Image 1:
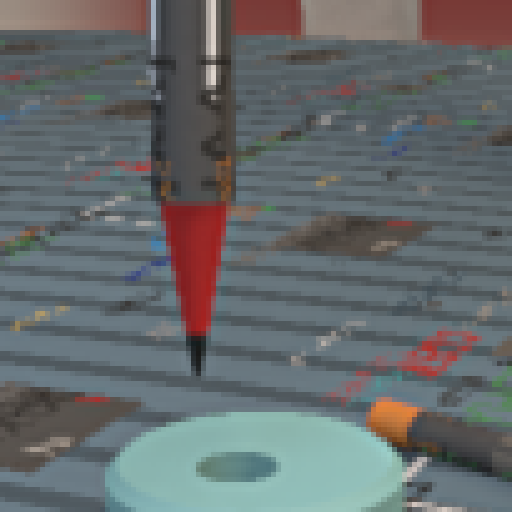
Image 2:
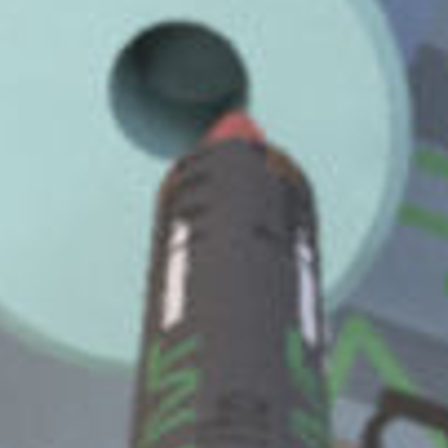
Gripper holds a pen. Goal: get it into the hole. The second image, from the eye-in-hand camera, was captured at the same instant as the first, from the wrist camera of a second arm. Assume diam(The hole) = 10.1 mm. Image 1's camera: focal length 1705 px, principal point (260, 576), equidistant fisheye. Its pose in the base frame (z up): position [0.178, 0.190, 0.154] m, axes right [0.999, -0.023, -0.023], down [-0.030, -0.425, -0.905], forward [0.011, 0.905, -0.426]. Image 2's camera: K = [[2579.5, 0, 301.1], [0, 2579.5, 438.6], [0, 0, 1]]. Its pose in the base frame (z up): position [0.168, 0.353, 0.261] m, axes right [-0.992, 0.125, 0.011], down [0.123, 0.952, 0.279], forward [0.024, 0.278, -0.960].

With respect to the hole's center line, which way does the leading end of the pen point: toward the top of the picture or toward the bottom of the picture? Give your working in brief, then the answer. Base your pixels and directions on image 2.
Leading end at (238, 111)
50 mm back along its center line: (231, 418)
If it were straight, that would be at (225, 277)
The difference has a component of 144.2 px toward the bottom of the picture
At about 20.26 px/mm, that's 144.2 / 20.26 = 7.1 mm
Its back end leans asin(7.1 / 50) = 8° that way, so its leading end points toward the top of the picture
Answer: up
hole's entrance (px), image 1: (237, 466)
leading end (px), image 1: (197, 375)
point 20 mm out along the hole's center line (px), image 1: (232, 305)
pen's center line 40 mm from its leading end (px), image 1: (191, 30)
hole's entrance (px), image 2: (179, 91)
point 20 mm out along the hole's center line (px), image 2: (168, 139)
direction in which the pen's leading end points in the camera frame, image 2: [-0.02, -0.41, 0.91]
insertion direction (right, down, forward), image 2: [-0.01, -0.28, 0.96]
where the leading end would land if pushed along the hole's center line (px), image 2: (240, 85)
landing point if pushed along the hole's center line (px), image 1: (200, 467)
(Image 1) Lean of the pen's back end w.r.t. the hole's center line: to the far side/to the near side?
far side
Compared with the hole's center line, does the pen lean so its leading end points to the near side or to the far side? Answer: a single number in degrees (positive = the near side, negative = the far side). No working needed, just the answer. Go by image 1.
8
